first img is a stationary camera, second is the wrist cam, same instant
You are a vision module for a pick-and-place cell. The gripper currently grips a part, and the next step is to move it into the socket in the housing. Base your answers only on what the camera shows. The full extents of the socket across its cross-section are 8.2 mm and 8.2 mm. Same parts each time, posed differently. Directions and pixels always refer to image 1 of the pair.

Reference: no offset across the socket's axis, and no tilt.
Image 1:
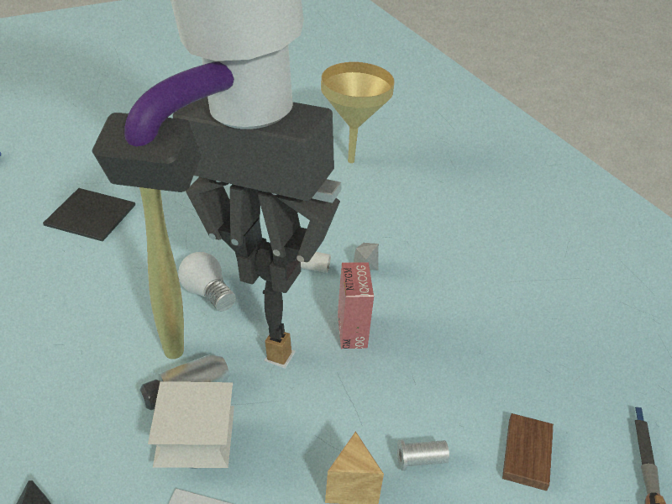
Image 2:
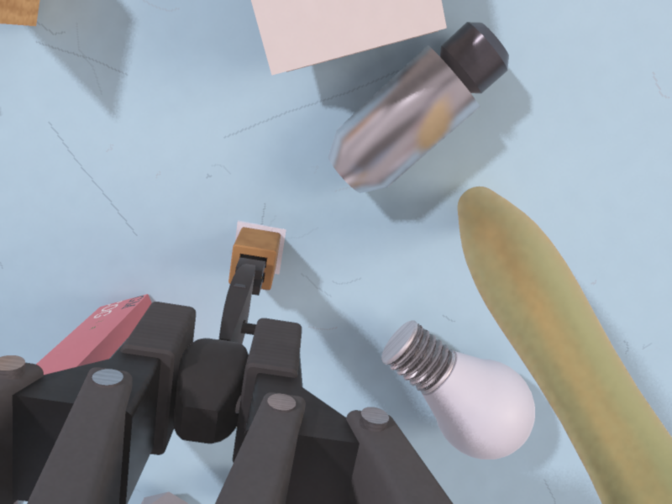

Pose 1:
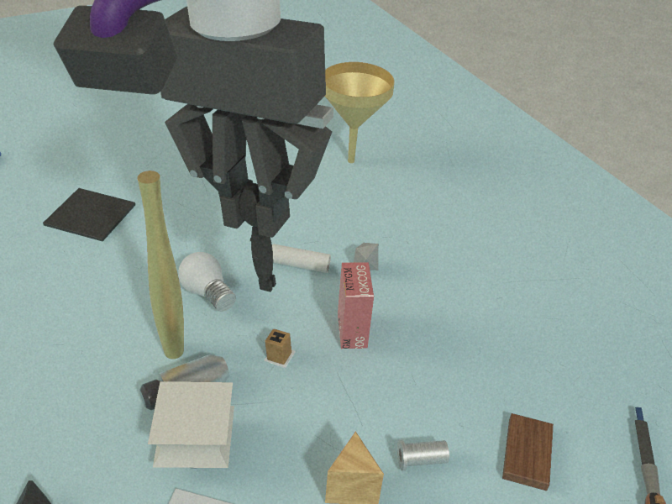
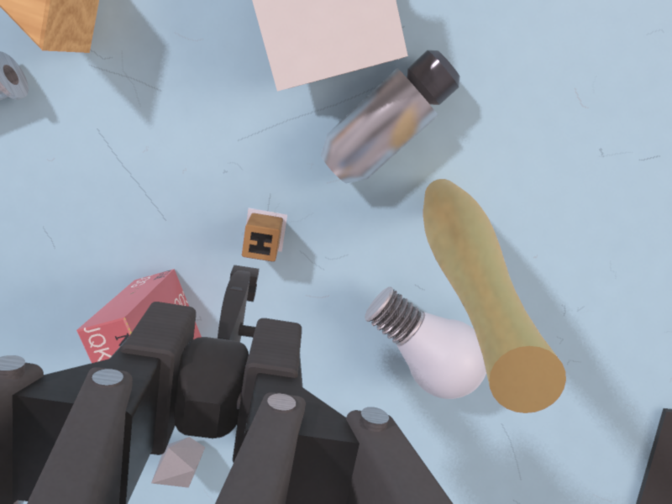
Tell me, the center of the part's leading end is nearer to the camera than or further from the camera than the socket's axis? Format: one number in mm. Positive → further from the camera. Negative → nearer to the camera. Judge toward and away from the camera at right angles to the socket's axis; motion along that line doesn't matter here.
-3.8

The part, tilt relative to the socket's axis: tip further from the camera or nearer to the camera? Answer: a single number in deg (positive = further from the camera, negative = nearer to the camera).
1

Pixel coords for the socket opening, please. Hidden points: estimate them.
(277, 337)

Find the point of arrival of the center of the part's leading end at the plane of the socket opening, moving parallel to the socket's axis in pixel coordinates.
(274, 341)

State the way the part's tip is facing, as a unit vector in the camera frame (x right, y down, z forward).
[0.06, 0.76, 0.64]

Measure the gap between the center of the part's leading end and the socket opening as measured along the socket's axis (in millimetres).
48.6

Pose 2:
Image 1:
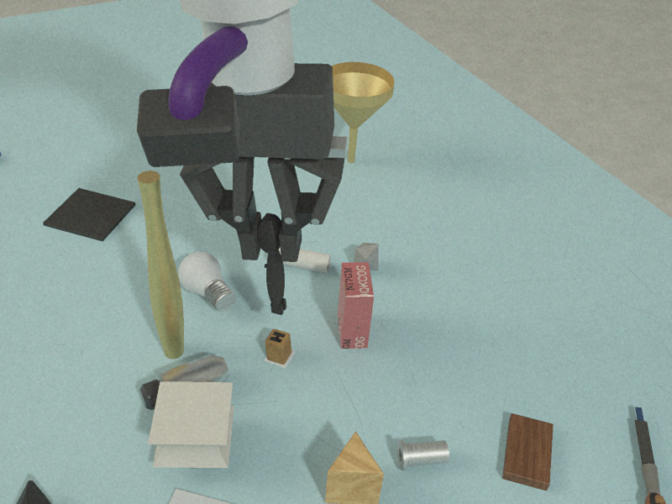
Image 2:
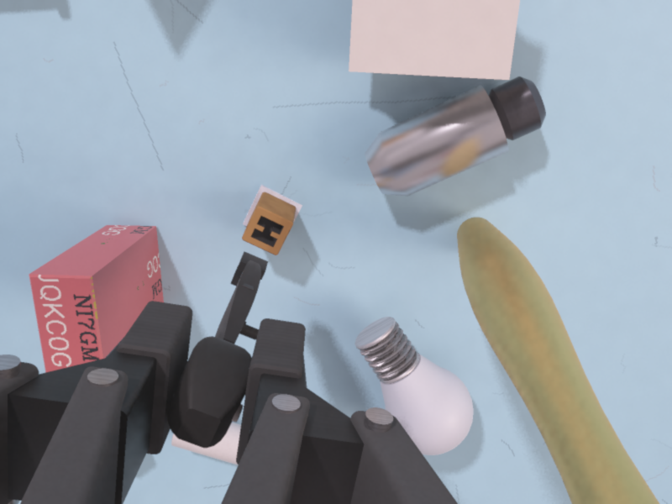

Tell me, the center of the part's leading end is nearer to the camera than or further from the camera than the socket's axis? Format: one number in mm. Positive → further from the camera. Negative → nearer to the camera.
3.8

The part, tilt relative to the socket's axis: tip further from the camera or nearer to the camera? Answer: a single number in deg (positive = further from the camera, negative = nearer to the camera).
0

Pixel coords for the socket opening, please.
(277, 337)

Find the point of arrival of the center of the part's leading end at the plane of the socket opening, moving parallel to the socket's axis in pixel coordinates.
(281, 332)

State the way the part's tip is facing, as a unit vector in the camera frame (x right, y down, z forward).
[0.03, 0.78, 0.63]

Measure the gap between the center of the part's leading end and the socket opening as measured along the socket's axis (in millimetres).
20.5

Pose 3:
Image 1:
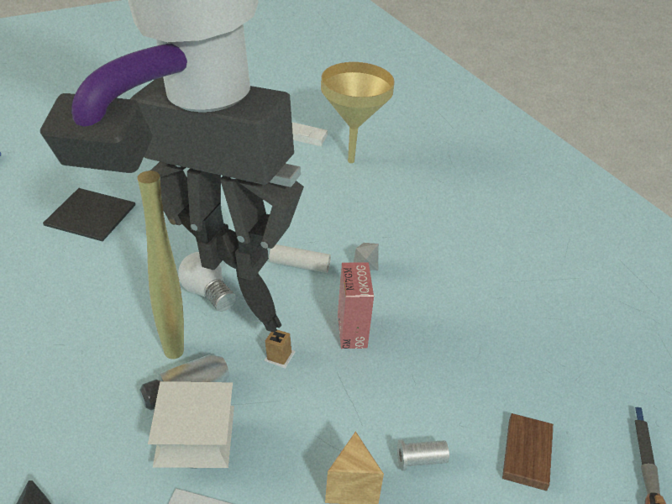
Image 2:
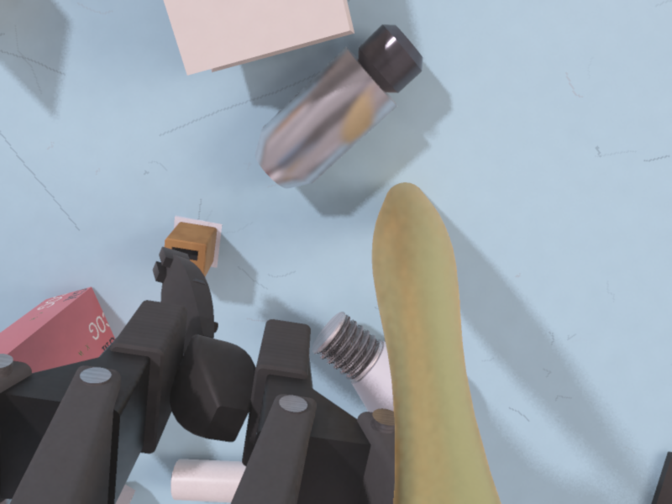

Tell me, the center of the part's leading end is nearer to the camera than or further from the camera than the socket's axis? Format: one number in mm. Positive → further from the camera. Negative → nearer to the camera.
-4.7

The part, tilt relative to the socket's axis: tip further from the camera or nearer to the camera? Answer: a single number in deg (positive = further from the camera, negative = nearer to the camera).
-12

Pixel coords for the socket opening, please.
(277, 337)

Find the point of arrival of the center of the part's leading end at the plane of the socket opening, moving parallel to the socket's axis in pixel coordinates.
(276, 342)

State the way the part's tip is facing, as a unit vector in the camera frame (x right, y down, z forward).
[0.36, 0.81, 0.46]

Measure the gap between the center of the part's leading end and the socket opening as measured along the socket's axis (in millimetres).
13.4

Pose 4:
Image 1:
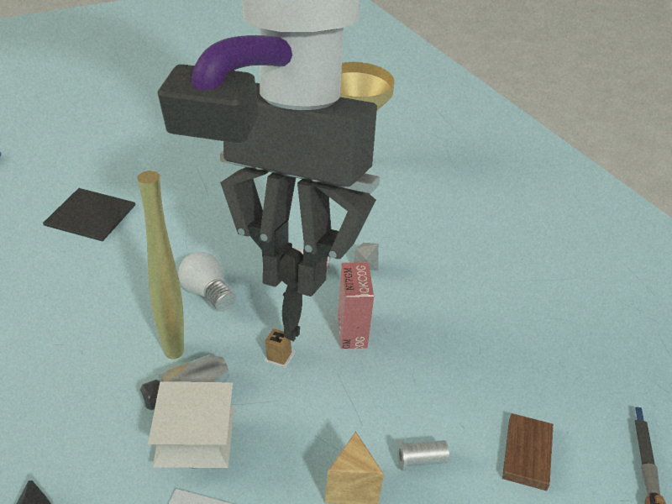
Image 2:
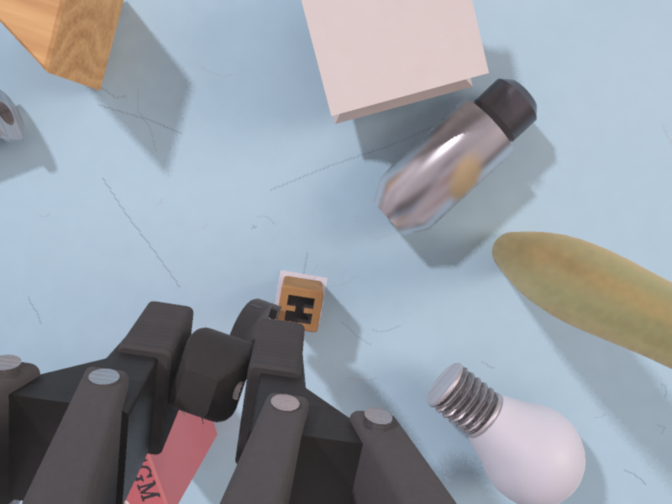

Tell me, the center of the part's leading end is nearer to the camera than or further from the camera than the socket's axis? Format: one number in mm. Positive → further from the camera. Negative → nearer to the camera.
-3.0

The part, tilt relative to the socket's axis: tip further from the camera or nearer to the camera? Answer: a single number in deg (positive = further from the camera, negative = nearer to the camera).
5

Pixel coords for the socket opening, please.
(277, 337)

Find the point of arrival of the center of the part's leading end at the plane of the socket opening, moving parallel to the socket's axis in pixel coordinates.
(292, 338)

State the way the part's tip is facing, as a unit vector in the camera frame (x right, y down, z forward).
[-0.05, 0.73, 0.68]

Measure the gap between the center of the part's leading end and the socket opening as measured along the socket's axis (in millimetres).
2.7
